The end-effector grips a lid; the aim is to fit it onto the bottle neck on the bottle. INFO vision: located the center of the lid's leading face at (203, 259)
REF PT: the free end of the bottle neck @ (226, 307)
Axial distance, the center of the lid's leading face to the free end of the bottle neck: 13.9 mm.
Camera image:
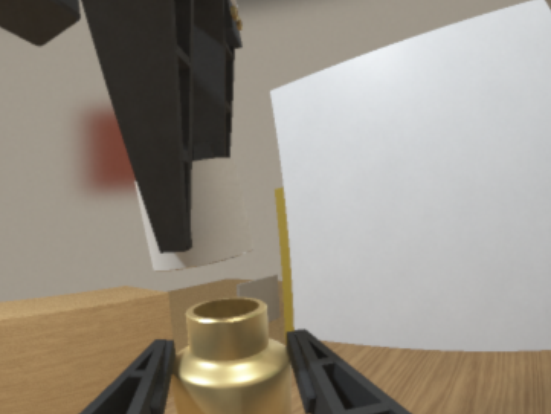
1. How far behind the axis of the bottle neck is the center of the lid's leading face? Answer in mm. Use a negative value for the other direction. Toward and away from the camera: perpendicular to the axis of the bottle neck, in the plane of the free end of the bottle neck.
-1
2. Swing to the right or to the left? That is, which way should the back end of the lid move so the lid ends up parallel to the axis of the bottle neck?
Right
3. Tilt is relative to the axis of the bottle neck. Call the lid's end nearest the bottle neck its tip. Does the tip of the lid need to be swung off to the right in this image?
No.
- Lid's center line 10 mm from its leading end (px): (195, 221)
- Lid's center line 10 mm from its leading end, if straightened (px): (199, 221)
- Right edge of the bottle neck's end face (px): (264, 303)
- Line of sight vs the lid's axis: 84°
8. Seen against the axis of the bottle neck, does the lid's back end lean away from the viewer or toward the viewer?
Away
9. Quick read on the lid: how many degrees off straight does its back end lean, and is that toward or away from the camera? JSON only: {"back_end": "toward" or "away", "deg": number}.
{"back_end": "away", "deg": 2}
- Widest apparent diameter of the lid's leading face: 102 px
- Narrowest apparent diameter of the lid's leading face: 11 px
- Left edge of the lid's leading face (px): (154, 269)
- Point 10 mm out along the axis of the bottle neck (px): (222, 271)
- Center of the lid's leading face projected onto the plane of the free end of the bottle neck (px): (208, 310)
